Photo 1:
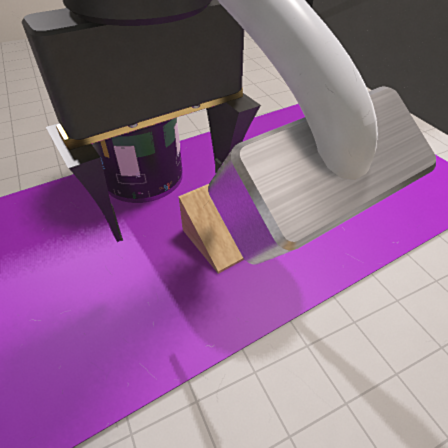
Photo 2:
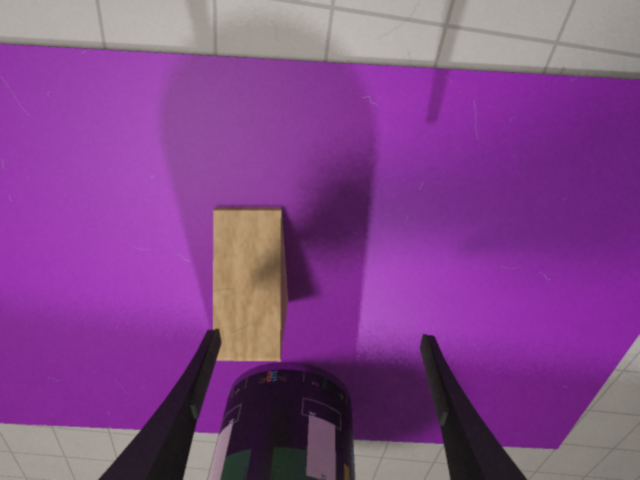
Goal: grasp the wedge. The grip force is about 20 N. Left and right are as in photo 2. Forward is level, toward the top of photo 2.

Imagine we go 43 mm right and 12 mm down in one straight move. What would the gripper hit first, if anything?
Nothing
